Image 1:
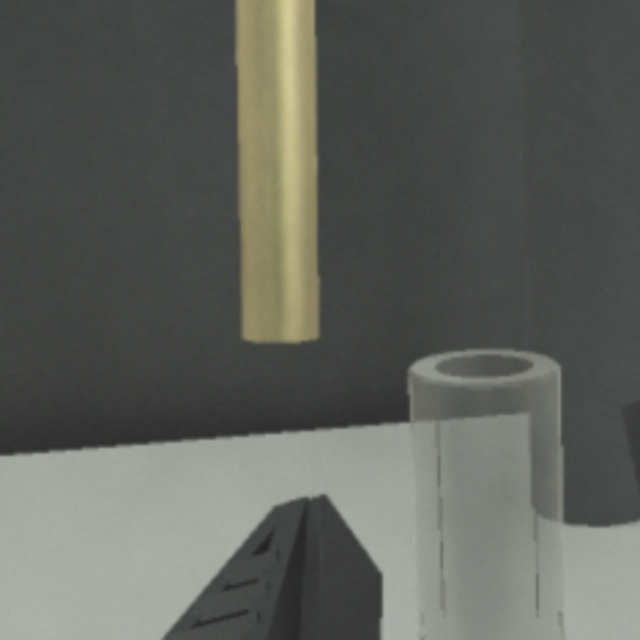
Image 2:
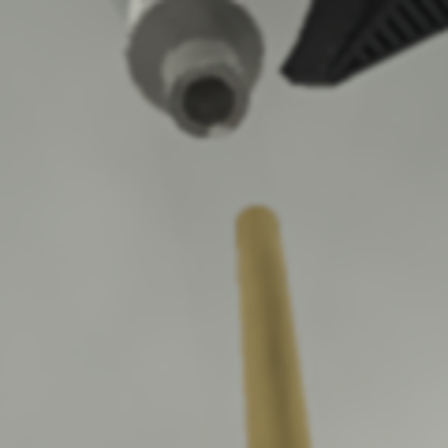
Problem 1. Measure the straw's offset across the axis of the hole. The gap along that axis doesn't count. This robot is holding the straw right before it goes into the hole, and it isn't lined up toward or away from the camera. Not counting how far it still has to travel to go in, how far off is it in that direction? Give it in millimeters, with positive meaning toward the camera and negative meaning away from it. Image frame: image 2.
-30.4 mm

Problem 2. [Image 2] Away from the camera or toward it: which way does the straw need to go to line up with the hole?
toward

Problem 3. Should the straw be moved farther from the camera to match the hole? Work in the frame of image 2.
No

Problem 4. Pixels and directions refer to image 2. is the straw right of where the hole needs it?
yes

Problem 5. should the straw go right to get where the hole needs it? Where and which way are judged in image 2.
no

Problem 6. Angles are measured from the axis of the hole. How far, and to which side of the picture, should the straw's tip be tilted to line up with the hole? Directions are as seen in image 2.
4° to the left

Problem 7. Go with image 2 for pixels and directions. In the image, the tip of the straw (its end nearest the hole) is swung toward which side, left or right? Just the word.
right
